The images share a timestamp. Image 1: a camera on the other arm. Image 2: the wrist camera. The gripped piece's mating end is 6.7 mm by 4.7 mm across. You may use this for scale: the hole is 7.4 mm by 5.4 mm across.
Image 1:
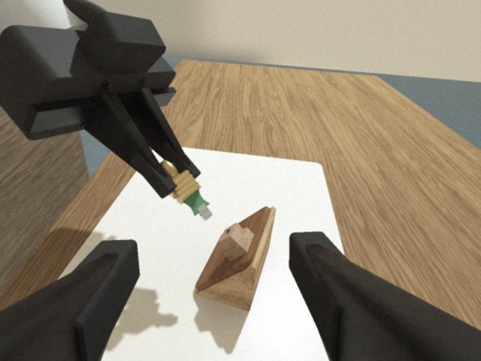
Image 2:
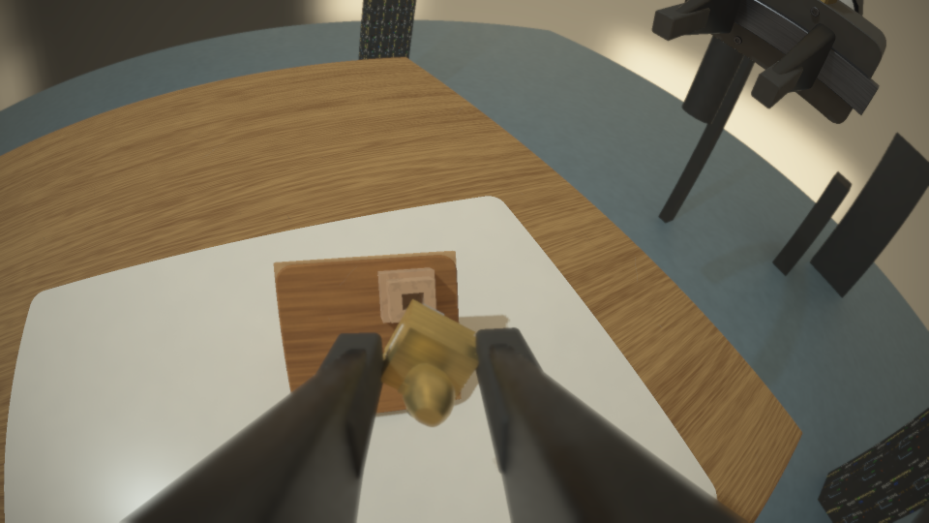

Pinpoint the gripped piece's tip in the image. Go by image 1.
[209, 218]
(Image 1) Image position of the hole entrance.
[227, 232]
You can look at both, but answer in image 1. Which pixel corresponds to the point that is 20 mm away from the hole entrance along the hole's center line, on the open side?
[207, 213]
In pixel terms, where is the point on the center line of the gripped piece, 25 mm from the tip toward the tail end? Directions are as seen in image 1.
[186, 191]
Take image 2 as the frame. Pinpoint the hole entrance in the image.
[413, 301]
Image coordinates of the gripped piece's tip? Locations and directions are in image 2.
[430, 313]
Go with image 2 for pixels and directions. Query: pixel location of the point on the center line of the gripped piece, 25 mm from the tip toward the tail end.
[429, 349]
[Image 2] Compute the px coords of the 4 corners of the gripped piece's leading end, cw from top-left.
[425, 304], [441, 312], [434, 323], [419, 314]
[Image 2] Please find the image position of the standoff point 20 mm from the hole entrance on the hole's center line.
[425, 314]
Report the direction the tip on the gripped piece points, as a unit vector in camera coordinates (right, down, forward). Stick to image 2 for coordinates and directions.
[-0.07, -0.20, 0.98]
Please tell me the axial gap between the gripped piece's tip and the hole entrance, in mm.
17.2
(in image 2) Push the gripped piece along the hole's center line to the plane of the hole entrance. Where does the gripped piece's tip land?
[418, 302]
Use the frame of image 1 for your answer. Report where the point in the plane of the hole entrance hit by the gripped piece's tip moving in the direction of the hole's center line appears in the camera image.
[225, 234]
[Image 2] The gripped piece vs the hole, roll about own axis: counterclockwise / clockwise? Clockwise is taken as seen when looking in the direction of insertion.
clockwise
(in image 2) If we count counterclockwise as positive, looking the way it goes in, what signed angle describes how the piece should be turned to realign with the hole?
31.0°
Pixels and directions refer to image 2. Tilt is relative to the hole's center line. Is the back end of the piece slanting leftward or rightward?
It slants leftward.
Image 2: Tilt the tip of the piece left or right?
Left
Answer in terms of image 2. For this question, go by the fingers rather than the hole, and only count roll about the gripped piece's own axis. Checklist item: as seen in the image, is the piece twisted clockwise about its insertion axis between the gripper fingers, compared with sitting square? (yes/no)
Yes
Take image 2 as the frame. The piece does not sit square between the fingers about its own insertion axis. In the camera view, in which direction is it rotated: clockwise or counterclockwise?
Clockwise
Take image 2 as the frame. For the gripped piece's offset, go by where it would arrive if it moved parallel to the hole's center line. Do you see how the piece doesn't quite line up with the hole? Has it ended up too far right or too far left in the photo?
It's ended up too far right.
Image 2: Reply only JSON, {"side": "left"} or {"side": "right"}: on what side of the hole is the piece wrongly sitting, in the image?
{"side": "right"}
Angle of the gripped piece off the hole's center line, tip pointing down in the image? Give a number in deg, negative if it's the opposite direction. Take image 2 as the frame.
-5.5
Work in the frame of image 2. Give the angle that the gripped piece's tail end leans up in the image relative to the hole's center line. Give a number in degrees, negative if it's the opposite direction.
-5.5
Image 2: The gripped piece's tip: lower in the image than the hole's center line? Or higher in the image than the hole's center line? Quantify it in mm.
0.4 mm lower
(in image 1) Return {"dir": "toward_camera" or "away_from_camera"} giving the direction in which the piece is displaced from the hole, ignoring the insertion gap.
{"dir": "toward_camera"}
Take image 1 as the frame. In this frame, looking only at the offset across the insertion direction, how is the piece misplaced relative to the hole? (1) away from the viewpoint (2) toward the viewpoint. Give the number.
2
